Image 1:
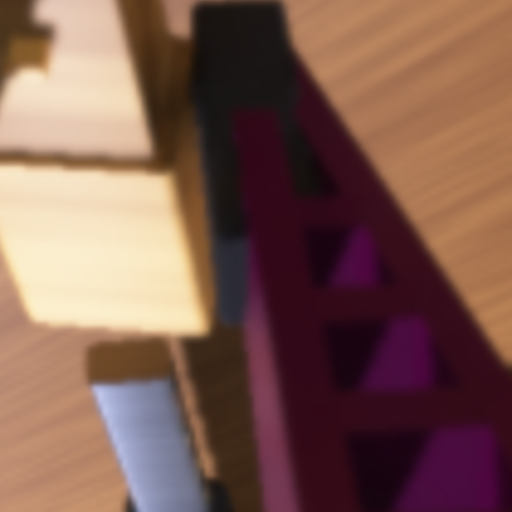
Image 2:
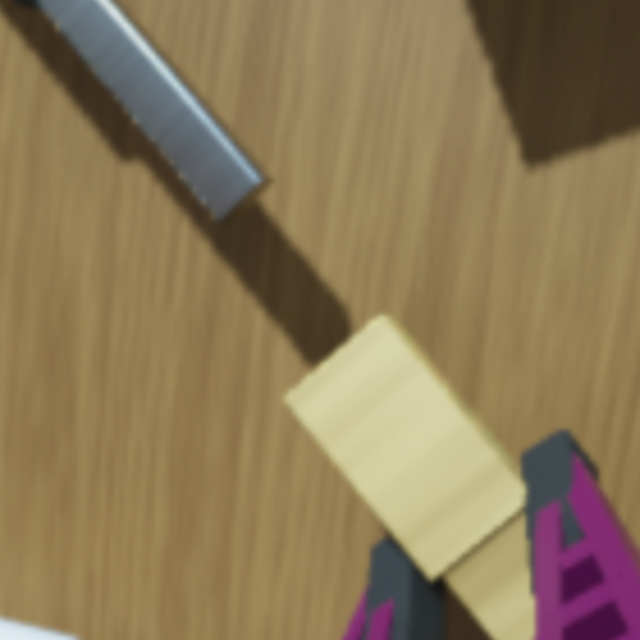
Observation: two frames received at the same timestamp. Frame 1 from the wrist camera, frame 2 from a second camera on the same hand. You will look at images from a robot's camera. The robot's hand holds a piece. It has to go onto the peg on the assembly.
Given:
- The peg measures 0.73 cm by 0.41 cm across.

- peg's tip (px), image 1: (128, 361)
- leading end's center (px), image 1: (127, 266)
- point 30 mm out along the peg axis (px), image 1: (73, 192)
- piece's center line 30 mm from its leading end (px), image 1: (64, 50)
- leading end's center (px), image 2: (340, 358)
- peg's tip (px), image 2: (246, 201)
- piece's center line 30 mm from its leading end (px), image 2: (518, 574)
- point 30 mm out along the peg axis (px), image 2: (419, 409)
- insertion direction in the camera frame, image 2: [-0.63, -0.77, -0.05]
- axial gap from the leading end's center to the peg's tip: 2.05 cm
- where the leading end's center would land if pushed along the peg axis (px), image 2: (224, 217)
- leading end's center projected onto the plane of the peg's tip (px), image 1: (159, 375)
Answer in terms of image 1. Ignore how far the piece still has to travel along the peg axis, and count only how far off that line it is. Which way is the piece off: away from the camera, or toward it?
toward
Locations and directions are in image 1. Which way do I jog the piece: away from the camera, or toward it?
away
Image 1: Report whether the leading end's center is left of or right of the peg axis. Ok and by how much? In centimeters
right, 0.22 cm
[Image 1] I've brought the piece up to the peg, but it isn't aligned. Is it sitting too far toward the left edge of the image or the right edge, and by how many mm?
The right edge, 2.2 mm
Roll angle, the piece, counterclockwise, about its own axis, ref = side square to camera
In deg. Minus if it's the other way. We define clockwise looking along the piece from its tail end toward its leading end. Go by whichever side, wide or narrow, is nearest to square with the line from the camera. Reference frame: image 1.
-23
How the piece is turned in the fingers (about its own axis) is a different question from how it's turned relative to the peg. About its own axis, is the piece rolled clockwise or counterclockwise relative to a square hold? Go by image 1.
clockwise
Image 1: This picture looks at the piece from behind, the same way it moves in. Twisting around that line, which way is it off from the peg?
Clockwise.
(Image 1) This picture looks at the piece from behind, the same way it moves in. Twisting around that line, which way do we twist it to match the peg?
Counterclockwise.
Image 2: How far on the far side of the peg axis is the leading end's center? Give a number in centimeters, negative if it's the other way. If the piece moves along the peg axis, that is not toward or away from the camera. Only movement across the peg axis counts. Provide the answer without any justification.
-0.06
